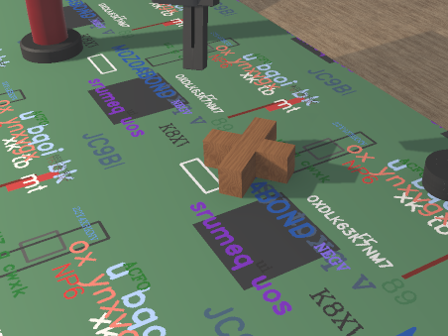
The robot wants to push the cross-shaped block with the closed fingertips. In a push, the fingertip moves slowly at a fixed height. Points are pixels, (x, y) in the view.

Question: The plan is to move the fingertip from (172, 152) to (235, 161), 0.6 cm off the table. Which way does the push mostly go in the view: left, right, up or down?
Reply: right

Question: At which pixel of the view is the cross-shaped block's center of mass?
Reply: (248, 155)

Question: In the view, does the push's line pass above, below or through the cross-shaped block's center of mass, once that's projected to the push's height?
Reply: Through it

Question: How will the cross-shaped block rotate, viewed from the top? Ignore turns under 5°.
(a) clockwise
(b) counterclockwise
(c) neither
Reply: c
